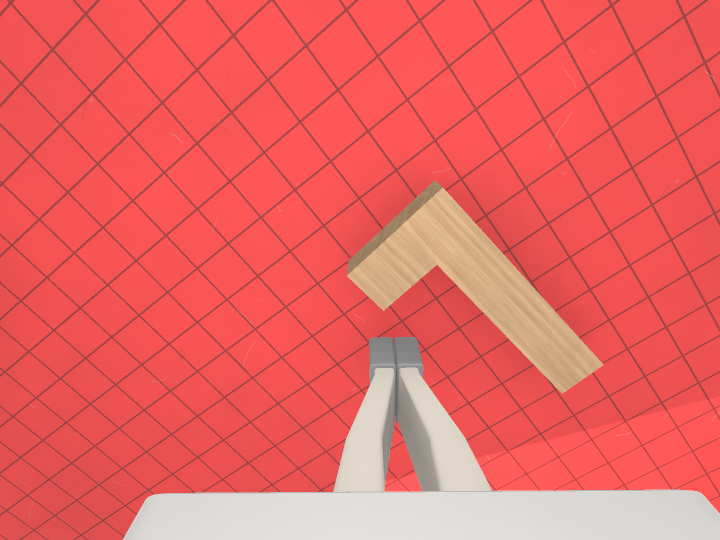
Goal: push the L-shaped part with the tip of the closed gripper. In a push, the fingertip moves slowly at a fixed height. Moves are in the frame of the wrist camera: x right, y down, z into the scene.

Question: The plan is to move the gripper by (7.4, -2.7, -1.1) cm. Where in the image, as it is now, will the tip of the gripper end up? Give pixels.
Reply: (582, 301)

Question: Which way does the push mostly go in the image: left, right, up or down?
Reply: right

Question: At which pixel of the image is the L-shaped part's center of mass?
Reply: (477, 284)

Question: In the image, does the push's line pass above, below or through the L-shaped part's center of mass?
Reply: Below it

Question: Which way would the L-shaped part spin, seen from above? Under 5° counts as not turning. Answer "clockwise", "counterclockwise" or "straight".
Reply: counterclockwise
